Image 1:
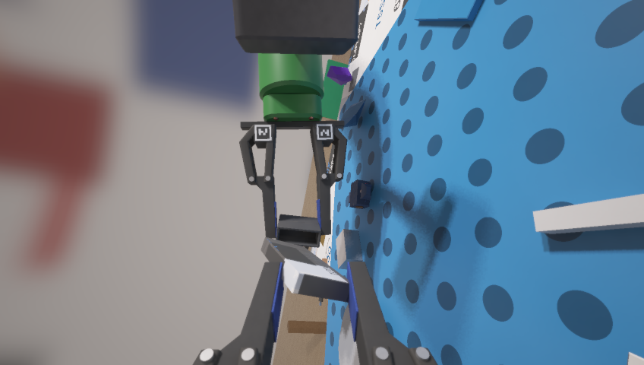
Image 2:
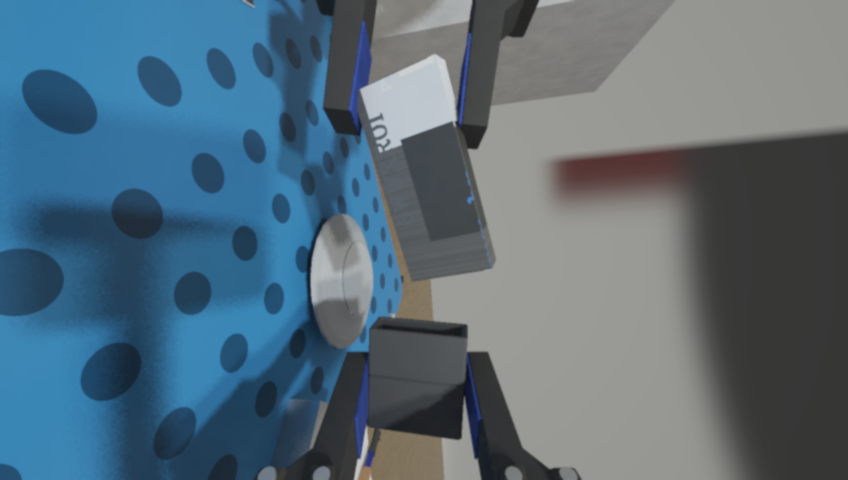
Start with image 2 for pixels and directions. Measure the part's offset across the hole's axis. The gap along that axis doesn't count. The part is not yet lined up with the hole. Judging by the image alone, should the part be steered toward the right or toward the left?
Toward the left
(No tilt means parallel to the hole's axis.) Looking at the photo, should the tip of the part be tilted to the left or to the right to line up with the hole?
To the left.
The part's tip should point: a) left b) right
a
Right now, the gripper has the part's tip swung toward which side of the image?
Right
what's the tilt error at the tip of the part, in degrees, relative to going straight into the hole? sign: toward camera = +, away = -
-6.2°
